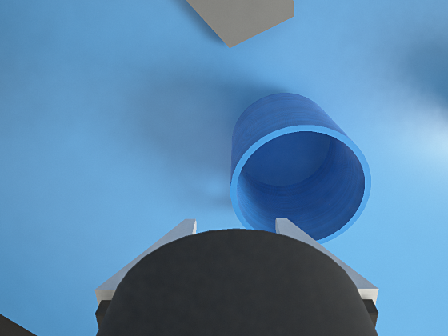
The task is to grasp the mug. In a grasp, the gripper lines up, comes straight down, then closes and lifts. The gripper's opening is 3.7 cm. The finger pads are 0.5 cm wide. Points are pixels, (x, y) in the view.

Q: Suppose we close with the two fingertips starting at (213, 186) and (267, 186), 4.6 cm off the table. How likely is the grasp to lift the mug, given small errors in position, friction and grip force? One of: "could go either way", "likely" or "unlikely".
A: likely
